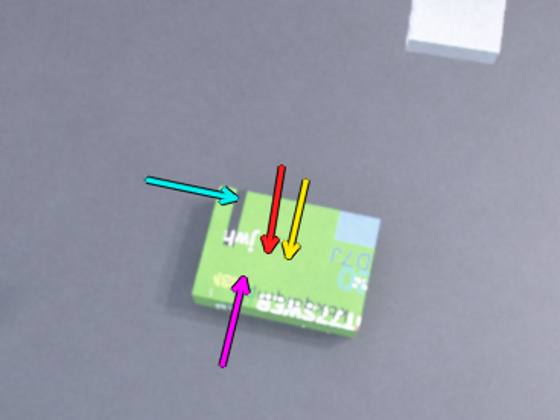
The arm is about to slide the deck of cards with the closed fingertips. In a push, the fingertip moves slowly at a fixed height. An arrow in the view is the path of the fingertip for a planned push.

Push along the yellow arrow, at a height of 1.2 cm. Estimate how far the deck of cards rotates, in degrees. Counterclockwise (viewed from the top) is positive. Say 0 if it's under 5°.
0
